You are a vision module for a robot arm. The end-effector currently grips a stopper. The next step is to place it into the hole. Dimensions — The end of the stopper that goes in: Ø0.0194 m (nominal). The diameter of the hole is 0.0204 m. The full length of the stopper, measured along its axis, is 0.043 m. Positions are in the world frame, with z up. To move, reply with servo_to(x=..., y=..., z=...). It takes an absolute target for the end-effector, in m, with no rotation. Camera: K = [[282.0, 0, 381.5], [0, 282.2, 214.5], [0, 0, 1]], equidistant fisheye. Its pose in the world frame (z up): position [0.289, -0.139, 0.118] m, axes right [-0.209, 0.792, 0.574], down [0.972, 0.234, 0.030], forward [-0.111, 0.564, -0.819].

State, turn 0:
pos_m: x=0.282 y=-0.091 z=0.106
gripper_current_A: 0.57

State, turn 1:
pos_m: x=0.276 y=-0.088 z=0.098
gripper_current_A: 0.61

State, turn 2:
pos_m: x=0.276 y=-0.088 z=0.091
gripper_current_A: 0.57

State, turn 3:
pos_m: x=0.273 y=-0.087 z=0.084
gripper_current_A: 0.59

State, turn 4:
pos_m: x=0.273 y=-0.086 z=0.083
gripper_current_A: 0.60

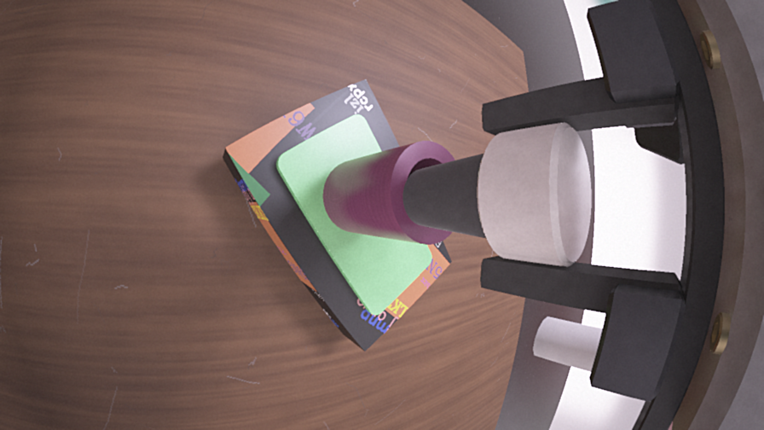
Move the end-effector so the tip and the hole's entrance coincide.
servo_to(x=0.271, y=-0.083, z=0.083)
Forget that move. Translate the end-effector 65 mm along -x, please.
servo_to(x=0.208, y=-0.086, z=0.083)
